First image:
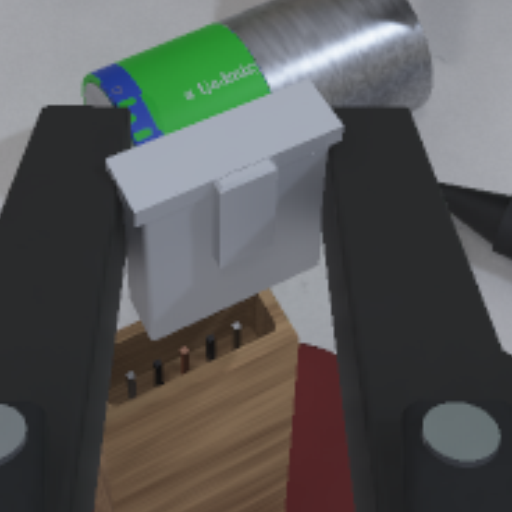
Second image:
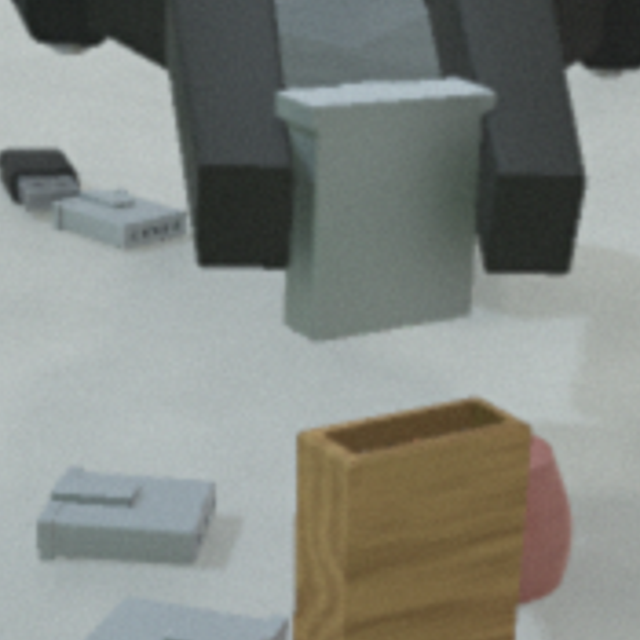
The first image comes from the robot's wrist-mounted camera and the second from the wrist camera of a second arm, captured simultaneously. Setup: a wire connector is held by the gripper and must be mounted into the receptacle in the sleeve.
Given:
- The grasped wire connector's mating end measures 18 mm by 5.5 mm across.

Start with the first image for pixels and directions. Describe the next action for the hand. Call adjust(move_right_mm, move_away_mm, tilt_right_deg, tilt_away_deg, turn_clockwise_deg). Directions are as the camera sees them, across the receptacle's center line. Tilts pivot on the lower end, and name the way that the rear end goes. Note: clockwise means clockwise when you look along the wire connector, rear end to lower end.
adjust(-4.2, -0.3, 0, 0, 0)
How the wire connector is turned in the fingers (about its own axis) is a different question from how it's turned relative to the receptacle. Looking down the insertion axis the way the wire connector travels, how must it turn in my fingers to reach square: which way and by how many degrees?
Clockwise, 27 degrees
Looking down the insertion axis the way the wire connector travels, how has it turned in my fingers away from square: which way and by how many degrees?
Counterclockwise, 27 degrees
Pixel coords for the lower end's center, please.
x=225, y=280
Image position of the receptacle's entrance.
x=184, y=342
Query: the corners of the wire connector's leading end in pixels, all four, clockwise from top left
x=127, y=296, x=293, y=223, x=321, y=265, x=151, y=343
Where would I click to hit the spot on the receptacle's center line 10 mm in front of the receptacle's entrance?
x=182, y=289
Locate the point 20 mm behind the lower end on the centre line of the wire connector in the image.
x=226, y=152
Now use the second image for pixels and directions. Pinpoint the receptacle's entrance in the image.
x=417, y=426
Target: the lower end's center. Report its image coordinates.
x=379, y=321
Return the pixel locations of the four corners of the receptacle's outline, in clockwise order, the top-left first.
x=318, y=432, x=475, y=401, x=511, y=421, x=353, y=454
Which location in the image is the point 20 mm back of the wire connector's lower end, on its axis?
x=387, y=108
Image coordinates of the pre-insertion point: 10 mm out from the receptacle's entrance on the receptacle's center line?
x=422, y=329
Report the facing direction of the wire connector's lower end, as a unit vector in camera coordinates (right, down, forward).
[-0.08, 0.89, 0.45]
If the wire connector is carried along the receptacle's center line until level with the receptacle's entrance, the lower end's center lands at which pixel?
x=375, y=428
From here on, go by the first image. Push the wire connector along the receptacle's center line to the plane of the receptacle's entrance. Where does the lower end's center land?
x=225, y=338
